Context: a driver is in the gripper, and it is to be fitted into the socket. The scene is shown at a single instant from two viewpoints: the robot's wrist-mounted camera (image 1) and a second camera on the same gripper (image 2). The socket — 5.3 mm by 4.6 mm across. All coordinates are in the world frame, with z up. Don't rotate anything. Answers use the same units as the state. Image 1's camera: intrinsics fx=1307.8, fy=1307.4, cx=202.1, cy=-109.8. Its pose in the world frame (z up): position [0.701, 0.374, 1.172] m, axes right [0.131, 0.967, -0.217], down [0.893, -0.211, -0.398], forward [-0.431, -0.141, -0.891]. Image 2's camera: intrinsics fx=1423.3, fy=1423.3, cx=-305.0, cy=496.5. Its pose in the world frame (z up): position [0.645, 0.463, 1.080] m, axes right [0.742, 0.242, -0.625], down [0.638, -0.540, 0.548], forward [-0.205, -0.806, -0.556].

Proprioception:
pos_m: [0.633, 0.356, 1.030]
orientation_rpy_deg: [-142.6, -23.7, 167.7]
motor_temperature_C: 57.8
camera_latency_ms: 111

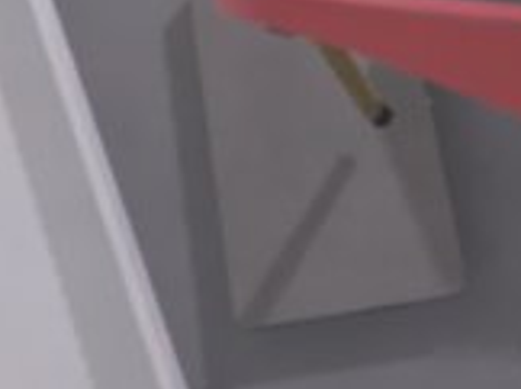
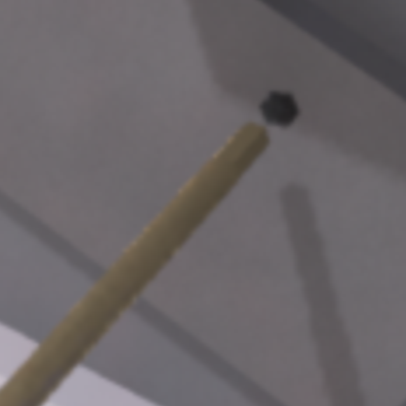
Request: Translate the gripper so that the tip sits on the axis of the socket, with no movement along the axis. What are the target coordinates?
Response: [0.633, 0.357, 1.030]
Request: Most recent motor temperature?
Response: 57.8 C
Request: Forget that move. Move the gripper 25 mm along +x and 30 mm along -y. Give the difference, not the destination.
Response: [0.025, -0.030, 0.000]
